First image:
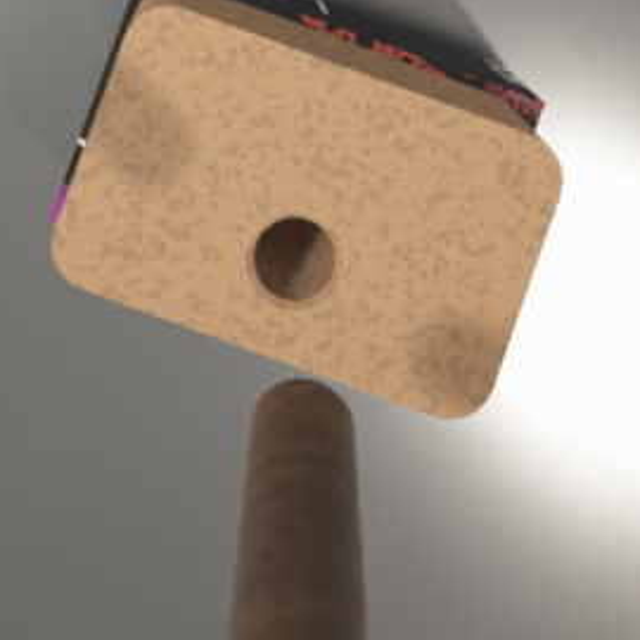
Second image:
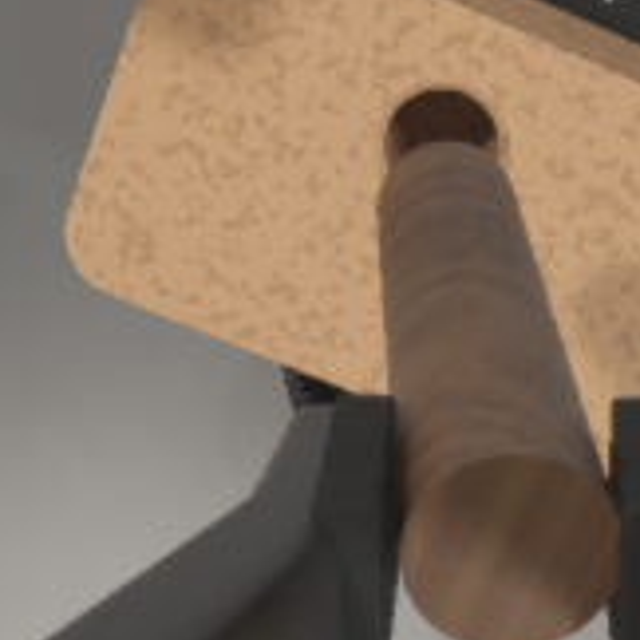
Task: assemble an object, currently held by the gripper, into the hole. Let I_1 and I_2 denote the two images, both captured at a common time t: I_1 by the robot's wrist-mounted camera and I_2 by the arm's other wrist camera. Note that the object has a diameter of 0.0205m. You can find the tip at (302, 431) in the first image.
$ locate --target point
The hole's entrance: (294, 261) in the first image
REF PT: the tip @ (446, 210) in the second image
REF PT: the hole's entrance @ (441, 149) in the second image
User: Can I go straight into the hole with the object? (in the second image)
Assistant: Not yet. Tilt the object's tail end 5 deg to the left, pivoting on its tip. Move the object 3 mm to the left and 7 mm toward the bottom of the picture. Then guide it straight in.

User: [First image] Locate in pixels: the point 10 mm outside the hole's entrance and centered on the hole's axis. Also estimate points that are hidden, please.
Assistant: (297, 280)

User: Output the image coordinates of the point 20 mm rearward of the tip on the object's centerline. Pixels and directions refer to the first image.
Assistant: (300, 503)

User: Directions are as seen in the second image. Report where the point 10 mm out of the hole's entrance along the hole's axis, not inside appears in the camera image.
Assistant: (438, 164)

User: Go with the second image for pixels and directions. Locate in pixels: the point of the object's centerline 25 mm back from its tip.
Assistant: (457, 268)

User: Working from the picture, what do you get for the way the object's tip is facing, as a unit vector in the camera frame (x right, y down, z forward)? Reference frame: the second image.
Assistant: [-0.05, -0.45, 0.89]

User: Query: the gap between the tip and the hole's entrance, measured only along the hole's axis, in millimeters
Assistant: 58 mm

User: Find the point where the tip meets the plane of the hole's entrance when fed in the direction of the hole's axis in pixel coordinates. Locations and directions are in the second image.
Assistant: (458, 111)

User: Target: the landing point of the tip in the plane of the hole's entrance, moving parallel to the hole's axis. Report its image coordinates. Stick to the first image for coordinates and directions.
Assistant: (284, 289)

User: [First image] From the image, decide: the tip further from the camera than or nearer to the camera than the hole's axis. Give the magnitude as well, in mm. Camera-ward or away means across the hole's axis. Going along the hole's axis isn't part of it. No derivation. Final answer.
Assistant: Further, 6 mm

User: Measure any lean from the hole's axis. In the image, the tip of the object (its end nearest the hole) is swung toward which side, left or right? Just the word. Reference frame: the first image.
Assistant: right

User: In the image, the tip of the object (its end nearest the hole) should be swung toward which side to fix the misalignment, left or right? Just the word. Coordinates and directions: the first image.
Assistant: left
